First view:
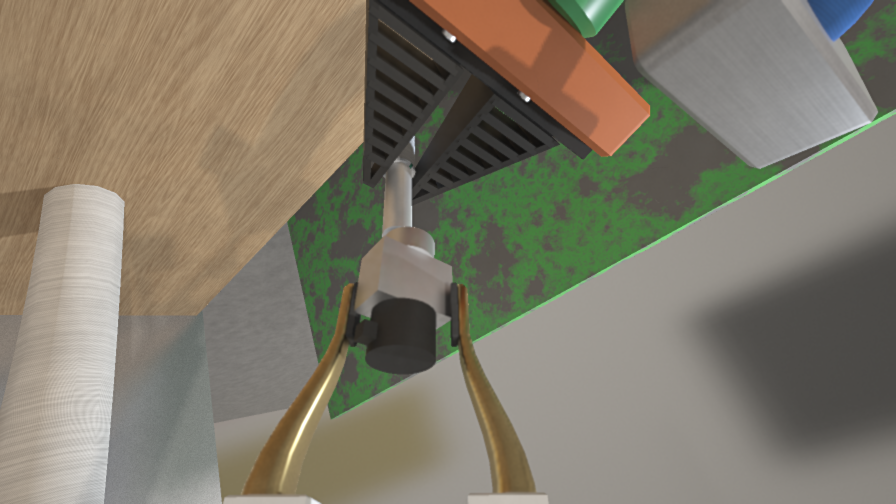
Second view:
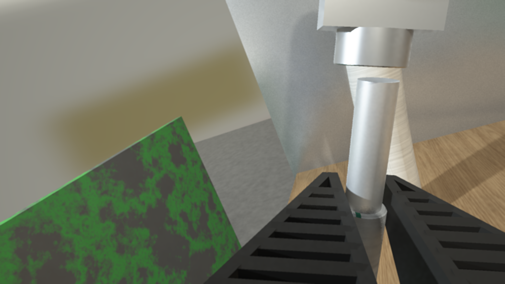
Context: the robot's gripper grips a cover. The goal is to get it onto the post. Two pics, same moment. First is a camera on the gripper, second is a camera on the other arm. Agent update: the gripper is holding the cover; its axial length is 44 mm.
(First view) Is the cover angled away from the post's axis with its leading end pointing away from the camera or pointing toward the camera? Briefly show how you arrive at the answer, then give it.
If it were straight, the cover would be seen about 47° from end-on
It's seen about 50° from end-on
Its back end leans 50 - 47 = 3° away from the camera, so its leading end points toward the camera
Answer: toward
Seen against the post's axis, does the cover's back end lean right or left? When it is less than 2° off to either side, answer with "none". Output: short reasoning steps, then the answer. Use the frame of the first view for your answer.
Leading end at [409, 243]
30 mm back along its center line: [403, 317]
If it were straight, that would be at [409, 315]
The difference has a component of 5.4 px left
At about 3.29 px/mm, that's 5.4 / 3.29 = 1.6 mm
Its back end leans asin(1.6 / 30) = 3° that way, so its leading end points right
Answer: left
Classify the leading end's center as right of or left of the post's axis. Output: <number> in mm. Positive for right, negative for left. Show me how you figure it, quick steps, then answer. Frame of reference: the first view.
Leading end at [409, 243], post at [397, 236]
Gap along the axis ≈ 3.8 mm
Pushed straight on, it lands at [408, 235]
Its miss has a component of 11.8 px right
Scale that way ≈ 2.78 px/mm
Offset = 11.8 / 2.78 = 4.2 mm
Answer: 4.2
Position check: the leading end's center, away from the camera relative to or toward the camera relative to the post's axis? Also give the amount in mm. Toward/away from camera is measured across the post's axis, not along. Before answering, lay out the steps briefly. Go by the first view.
The first view: leading end at [409, 243], post at [397, 236]
The second view: leading end at [369, 65], post at [378, 79]
Let g be the gap along the axis, d the offset away from the first view's camera, and s the offset to the right in the first view
s ≈ 4.2 mm
In the first view it looks 2.4 mm out along the axis: 0.72 g + 0.69 d - 0.01 s = 2.4
In the second view it looks 3.3 mm out along the axis: 0.99 g + 0.08 d - 0.09 s = 3.3
Solving: g = 3.7 mm, d = -0.4 mm
Answer: 0.4 mm toward
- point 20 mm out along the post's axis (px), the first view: [396, 280]
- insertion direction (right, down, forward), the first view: [-0.07, -0.75, 0.66]
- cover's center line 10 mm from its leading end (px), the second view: [374, 24]
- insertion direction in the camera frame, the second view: [-0.01, 0.95, 0.31]
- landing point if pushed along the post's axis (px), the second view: [367, 80]
